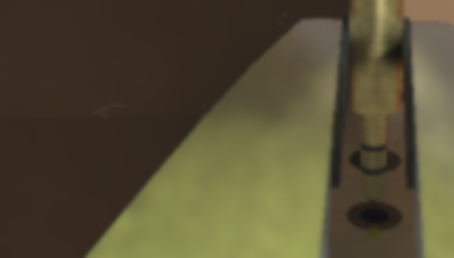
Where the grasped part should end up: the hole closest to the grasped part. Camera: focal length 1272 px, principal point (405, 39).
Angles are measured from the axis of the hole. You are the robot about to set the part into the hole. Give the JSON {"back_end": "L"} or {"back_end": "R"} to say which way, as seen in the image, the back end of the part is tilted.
{"back_end": "L"}
